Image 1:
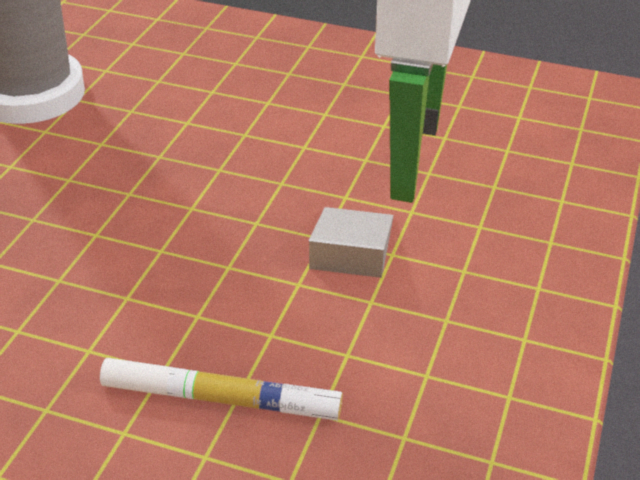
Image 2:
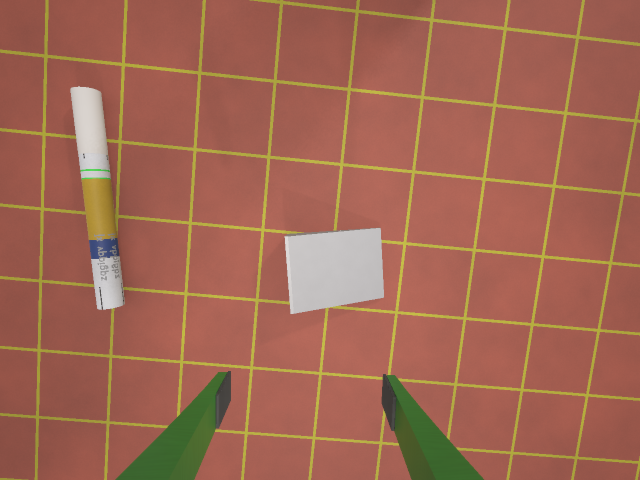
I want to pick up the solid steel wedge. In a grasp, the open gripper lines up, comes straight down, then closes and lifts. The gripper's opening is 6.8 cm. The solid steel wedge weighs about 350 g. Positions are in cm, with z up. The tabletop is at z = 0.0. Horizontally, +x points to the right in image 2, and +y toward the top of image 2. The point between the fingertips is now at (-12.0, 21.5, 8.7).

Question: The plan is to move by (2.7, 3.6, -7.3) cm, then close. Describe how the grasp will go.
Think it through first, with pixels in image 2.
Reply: Open fingertips: (298, 274) and (400, 277)
Their height above the table: 1.4 cm
Way in: a finger hits the solid steel wedge at (290, 271).
Answer: A finger hits the solid steel wedge on the way in.
